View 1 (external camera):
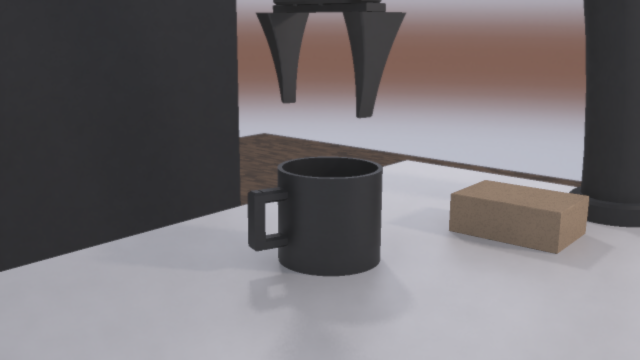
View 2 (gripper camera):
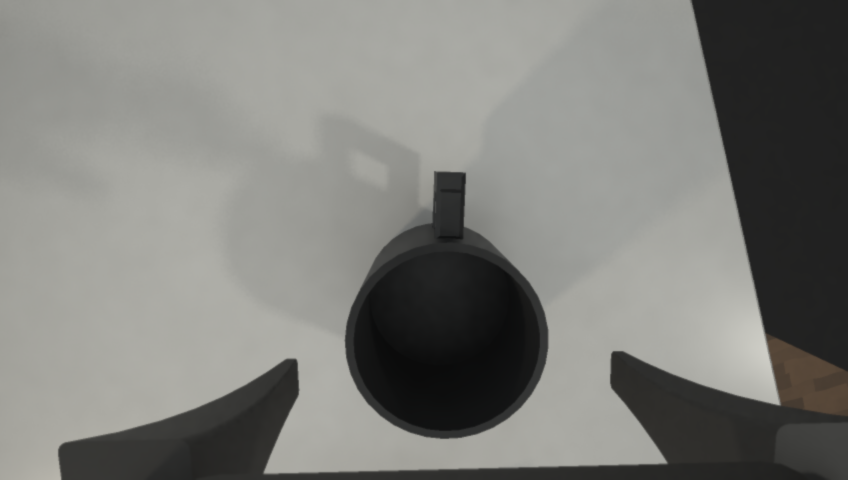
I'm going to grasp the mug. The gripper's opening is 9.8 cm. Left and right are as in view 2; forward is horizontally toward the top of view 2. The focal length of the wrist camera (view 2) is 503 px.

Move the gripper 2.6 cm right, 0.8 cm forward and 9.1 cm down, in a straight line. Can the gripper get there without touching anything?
No.

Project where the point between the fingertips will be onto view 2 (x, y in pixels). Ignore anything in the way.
(494, 281)

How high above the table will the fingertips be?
3.0 cm

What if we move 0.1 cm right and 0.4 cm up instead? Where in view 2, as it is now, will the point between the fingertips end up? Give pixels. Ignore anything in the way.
(458, 377)

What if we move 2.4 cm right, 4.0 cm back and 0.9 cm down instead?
(521, 472)

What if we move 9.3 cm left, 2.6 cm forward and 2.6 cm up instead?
(98, 317)
